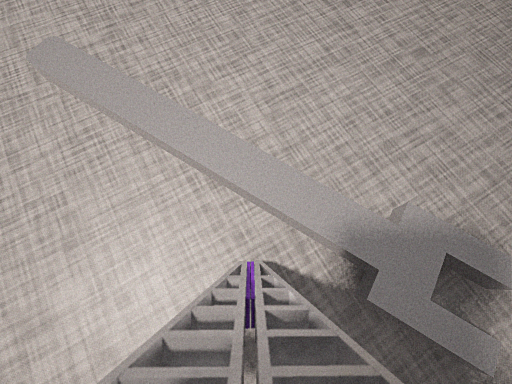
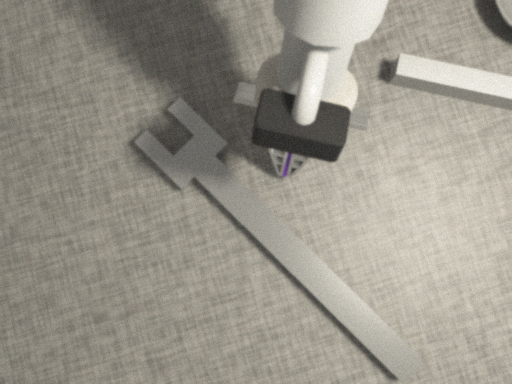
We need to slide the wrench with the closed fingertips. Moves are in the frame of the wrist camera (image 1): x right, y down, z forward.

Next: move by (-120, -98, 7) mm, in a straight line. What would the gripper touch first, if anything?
Nothing

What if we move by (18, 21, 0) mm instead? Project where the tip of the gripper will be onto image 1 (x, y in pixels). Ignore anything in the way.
(288, 316)

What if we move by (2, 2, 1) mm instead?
(254, 275)

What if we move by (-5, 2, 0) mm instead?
(240, 276)

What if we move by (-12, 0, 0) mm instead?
(225, 272)

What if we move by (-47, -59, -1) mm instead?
(152, 149)
